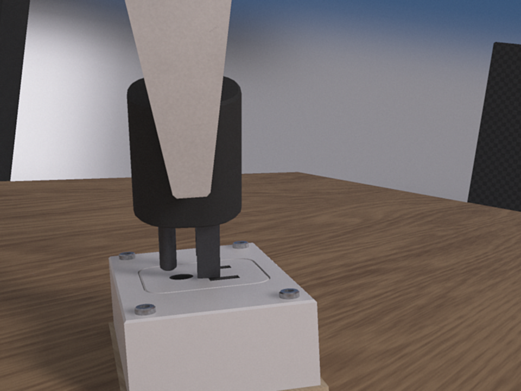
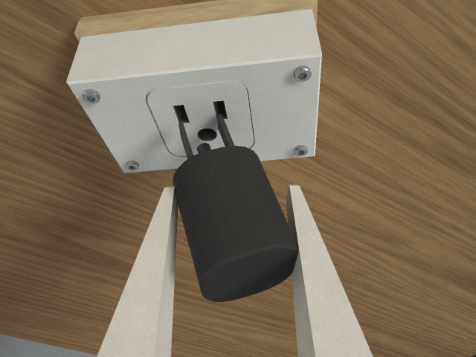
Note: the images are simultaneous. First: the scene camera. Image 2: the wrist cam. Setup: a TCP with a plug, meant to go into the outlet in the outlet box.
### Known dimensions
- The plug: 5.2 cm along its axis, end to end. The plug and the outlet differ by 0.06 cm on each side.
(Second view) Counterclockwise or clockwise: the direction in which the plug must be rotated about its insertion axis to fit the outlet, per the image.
counterclockwise
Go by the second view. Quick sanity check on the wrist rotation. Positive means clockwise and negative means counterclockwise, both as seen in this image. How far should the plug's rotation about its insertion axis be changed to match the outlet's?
-7.2°
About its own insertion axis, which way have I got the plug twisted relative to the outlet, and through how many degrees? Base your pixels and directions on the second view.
Clockwise, through 7.2 degrees.
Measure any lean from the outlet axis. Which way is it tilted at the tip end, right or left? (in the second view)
left
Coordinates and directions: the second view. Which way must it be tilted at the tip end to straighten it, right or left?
right
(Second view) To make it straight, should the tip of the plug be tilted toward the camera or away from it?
The tip should be tilted 3.6° toward the camera.
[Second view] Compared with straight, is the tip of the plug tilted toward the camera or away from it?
The tip is tilted 3.6° away from the camera.
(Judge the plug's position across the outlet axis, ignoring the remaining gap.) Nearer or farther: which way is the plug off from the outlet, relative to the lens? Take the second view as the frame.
Farther
